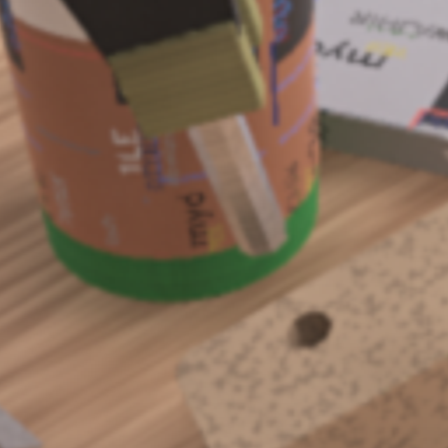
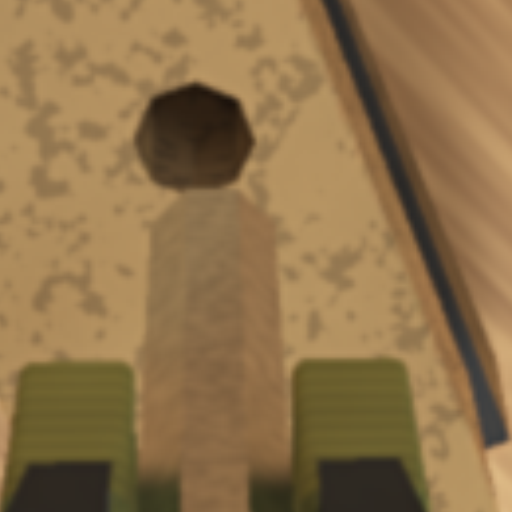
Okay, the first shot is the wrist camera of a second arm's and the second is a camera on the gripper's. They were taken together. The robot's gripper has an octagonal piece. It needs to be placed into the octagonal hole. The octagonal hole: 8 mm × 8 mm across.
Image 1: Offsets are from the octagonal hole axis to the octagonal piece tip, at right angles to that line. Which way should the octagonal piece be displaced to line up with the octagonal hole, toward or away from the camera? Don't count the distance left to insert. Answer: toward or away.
toward
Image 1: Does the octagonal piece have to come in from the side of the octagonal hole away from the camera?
Yes
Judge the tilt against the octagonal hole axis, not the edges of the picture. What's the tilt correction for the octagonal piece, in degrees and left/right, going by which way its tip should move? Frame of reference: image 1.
3° right
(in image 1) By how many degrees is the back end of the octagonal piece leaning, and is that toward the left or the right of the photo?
3°, toward the right.
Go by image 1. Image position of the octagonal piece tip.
(263, 237)
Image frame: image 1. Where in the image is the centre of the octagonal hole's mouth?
(309, 329)
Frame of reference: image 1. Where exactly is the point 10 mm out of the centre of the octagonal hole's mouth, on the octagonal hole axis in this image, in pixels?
(290, 292)
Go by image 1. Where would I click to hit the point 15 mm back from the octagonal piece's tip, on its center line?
(234, 168)
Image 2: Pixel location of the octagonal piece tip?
(212, 245)
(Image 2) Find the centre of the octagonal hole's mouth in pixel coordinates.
(194, 140)
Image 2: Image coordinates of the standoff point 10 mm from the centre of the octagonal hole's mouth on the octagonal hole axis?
(193, 187)
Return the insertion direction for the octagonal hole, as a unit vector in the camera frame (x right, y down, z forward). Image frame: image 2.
[-0.03, -0.26, 0.97]
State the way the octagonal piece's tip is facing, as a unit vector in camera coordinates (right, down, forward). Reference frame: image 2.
[-0.03, -0.30, 0.95]
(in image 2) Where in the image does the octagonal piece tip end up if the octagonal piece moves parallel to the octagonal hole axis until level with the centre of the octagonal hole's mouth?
(213, 133)
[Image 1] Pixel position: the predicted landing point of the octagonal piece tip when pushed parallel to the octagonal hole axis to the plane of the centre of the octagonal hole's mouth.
(306, 324)
